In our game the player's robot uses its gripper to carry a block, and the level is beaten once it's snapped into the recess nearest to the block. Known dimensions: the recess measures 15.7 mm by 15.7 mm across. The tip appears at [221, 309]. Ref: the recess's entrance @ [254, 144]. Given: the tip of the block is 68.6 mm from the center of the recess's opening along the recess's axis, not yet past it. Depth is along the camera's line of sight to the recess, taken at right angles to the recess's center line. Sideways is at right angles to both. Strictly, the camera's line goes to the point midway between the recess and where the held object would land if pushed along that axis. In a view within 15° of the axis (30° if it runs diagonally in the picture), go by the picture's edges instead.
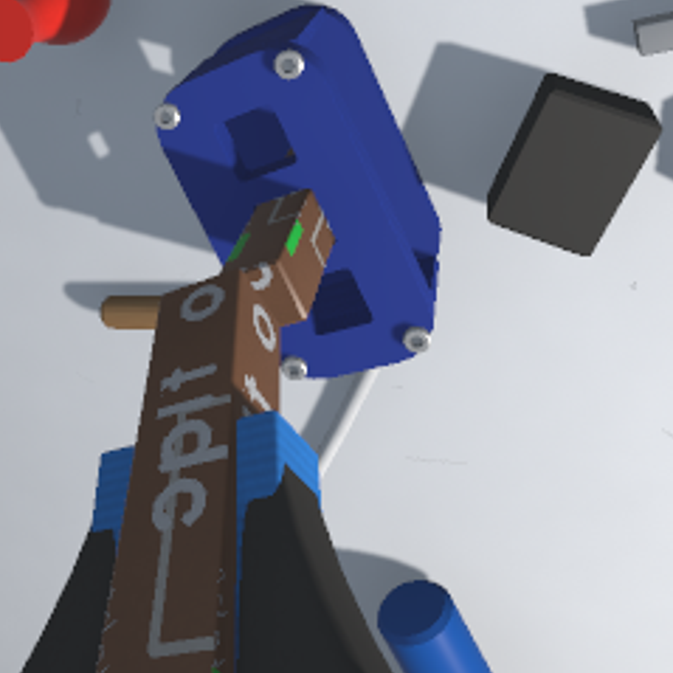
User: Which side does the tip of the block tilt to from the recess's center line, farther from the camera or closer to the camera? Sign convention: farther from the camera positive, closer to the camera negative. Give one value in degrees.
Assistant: -7
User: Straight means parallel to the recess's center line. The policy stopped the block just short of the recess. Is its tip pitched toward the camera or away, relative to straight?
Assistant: Its tip is pitched toward the camera.
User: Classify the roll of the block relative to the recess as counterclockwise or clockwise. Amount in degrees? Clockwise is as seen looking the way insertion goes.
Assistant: 0°
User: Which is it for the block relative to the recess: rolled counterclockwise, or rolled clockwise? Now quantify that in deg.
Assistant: 0°
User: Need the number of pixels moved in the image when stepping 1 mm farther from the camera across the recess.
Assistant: 3.9
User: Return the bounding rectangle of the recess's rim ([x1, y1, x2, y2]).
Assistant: [211, 102, 299, 183]
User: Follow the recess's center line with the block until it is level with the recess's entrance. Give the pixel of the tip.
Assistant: [300, 156]
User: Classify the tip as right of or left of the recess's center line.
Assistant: right
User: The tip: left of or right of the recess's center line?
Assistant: right
